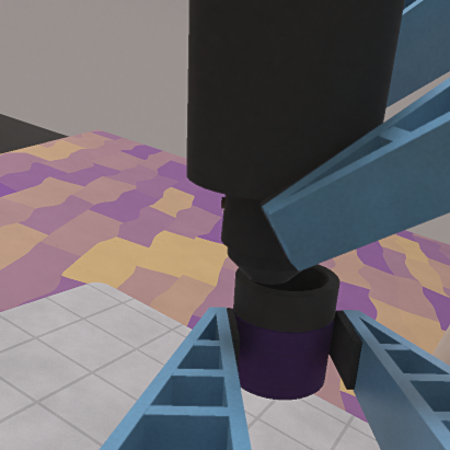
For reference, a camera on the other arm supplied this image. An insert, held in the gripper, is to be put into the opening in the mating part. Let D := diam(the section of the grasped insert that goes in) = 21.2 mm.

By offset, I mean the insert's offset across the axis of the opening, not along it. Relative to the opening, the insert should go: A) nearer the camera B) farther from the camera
B
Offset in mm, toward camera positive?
14 mm
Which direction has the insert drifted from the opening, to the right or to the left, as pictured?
It has drifted to the left.
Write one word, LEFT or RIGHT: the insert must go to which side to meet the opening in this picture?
RIGHT
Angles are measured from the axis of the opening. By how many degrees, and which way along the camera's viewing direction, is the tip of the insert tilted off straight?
2° away from the camera
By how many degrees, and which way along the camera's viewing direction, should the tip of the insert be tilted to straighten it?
2° toward the camera
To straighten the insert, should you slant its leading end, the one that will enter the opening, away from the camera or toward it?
toward
